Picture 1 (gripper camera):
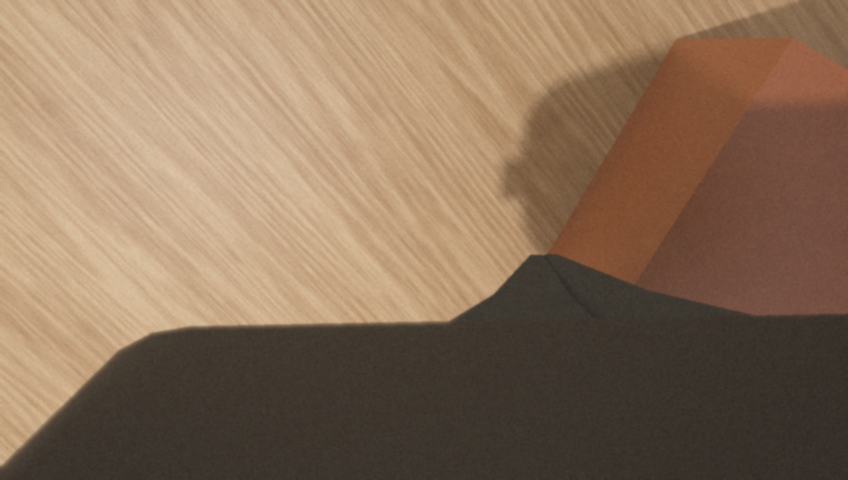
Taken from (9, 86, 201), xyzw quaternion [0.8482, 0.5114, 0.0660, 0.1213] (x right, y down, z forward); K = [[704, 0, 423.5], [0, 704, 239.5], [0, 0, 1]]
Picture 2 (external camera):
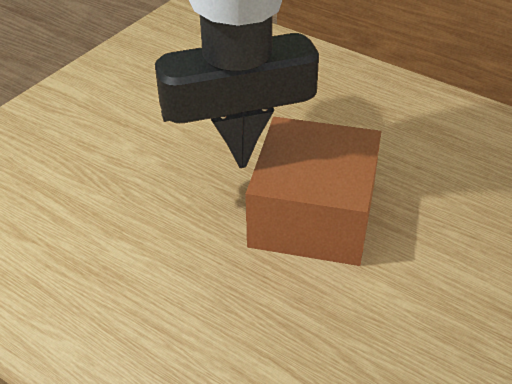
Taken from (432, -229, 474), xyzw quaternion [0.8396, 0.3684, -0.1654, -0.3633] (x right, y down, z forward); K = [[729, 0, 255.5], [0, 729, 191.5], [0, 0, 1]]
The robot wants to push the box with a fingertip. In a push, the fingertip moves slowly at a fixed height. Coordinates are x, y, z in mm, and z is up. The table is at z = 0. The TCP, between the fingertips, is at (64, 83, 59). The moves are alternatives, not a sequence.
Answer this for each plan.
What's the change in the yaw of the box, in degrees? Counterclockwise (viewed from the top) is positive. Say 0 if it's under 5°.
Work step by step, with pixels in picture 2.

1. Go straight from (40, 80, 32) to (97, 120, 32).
Center of mass: (315, 188)
Path: (222, 174) to (296, 185)
The line of the push goes through the center of mass.
That leaves almost no lever to turn it.
Answer: 0

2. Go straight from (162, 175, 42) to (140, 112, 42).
Center of mass: (315, 188)
Path: (393, 184) to (326, 206)
Looking along the push, its line passes 33 mm left of the center of mass.
Pushing on the left turns it clockwise.
Answer: -31

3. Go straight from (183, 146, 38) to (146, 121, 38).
Center of mass: (315, 188)
Path: (390, 215) to (337, 207)
Looking along the push, its line passes 26 mm left of the center of mass.
Pushing on the left turns it clockwise.
Answer: -18

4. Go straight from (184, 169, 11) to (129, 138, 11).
Center of mass: (315, 188)
Path: (404, 226) to (335, 210)
Looking along the push, its line passes 1 mm left of the center of mass.
That leaves almost no lever to turn it.
Answer: 0
